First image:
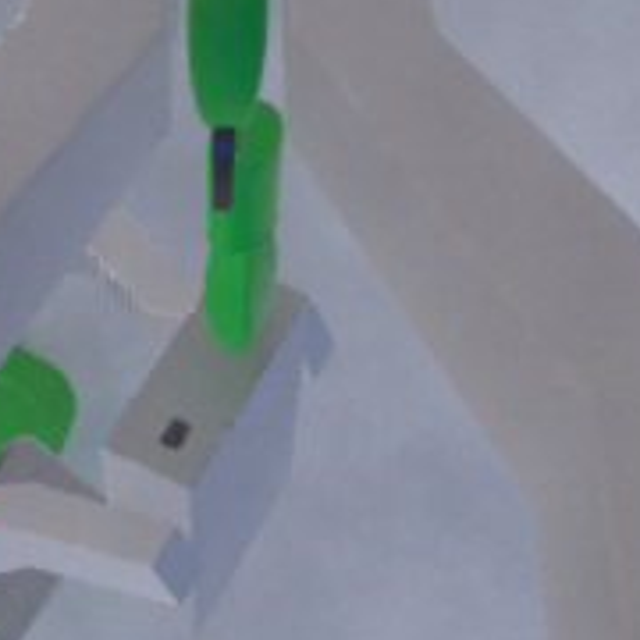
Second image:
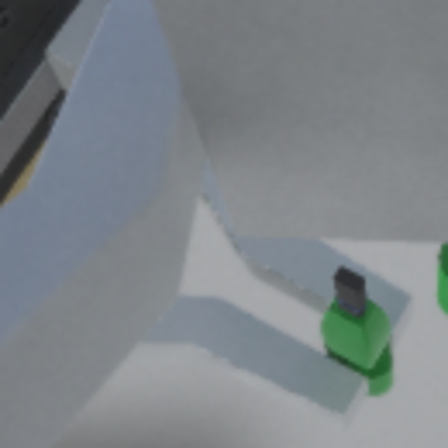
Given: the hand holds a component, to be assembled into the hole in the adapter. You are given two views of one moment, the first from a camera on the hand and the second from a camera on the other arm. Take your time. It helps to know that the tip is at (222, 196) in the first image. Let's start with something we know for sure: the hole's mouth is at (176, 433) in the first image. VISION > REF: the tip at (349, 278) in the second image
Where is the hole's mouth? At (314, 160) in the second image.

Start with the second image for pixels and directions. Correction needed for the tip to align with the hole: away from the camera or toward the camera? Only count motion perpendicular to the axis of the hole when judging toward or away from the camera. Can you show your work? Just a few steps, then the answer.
The second image: tip at (349, 278), hole at (314, 160)
The first image: tip at (222, 196), hole at (176, 433)
Let g be the gap along the axis, d the offset away from the second image's camera, and s the offset to the right in the second image
s ≈ 1.6 mm
In the second image it looks 17.3 mm out along the axis: 0.39 g - 0.92 d + 0.01 s = 17.3
In the first image it looks 5.7 mm across the axis (right is positive): 0.73 d + 0.68 s = 5.7
Solving: g = 59.2 mm, d = 6.3 mm
Answer: toward
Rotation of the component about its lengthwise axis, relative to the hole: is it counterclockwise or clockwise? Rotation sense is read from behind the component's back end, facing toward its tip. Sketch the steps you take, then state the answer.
Across its tip, its midline runs from (336, 271) to (362, 285)
Matched to the hole, that would run from (334, 277) to (363, 278)
So it's rolled about 27° counterclockwise
Answer: counterclockwise
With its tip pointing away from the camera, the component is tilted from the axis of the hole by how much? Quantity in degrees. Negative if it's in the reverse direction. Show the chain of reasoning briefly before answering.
Tip at (349, 278)
50 mm back along its center line: (359, 358)
If it were straight, that would be at (362, 363)
The difference has a component of 4.7 px away from the camera
At about 5.46 px/mm, that's 4.7 / 5.46 = 0.9 mm
Its back end leans asin(0.9 / 50) = 1° that way, so its tip points toward the camera
Answer: -1
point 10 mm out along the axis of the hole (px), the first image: (174, 399)
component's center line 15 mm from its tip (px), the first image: (225, 104)
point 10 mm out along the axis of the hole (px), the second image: (321, 196)
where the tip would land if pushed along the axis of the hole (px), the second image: (321, 100)
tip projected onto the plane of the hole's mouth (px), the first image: (218, 451)
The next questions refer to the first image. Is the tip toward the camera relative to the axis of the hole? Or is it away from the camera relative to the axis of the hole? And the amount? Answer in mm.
2.9 mm toward
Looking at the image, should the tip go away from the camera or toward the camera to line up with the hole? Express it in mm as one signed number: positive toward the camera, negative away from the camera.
-2.9
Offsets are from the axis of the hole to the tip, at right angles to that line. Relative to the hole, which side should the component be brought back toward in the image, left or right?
Left
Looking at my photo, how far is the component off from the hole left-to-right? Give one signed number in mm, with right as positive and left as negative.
+5.8 mm
